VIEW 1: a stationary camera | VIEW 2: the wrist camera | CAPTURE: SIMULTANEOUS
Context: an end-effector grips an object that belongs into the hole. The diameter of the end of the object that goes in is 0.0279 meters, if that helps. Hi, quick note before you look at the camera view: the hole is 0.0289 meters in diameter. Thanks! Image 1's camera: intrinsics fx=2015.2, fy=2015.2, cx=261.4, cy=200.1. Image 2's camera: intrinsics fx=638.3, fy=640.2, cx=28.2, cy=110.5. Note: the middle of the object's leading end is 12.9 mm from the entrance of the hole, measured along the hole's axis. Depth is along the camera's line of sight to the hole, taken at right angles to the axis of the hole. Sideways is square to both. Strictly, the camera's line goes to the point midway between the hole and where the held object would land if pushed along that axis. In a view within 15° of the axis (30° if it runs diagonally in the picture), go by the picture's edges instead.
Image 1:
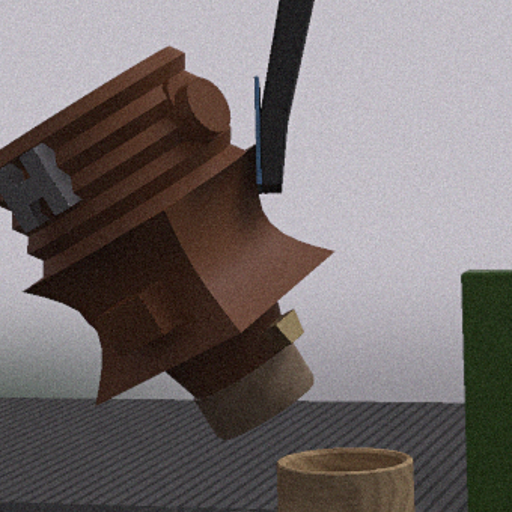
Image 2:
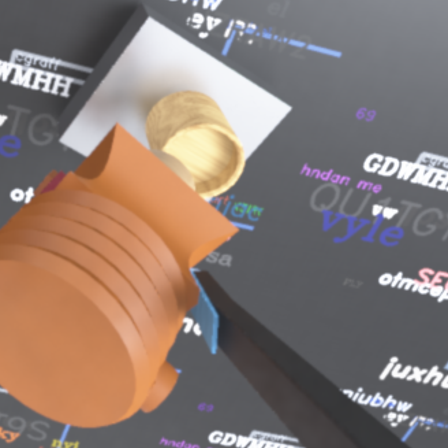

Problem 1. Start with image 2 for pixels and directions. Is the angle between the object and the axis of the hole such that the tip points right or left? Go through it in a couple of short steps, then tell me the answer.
Tip at (159, 181)
50 mm back along its center line: (101, 261)
If it were straight, that would be at (187, 272)
The difference has a component of 78.0 px left
At about 3.32 px/mm, that's 78.0 / 3.32 = 23.5 mm
Its tail end leans asin(23.5 / 50) = 28° that way, so its tip points right
Final answer: Right

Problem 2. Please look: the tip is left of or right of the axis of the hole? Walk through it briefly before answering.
Tip at (159, 181), hole at (201, 163)
Gap along the axis ≈ 12.9 mm
Pushed straight in, it lands at (153, 163)
Its miss has a component of 44.7 px left
Scale that way ≈ 2.65 px/mm
Offset = 44.7 / 2.65 = 16.9 mm
Final answer: Left
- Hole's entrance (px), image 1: (344, 459)
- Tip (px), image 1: (268, 410)
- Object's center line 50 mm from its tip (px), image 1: (158, 236)
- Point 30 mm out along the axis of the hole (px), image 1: (340, 337)
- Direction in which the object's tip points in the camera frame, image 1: [0.53, 0.85, 0.07]
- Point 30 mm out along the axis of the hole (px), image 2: (221, 208)
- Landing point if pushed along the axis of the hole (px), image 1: (269, 462)

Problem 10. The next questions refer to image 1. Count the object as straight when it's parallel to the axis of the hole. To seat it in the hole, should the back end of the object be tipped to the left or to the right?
right

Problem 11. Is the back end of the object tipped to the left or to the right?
left

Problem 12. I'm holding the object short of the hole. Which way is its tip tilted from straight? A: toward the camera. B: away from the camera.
B

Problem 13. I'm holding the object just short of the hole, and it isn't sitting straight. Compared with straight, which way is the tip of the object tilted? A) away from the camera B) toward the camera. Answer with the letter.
A
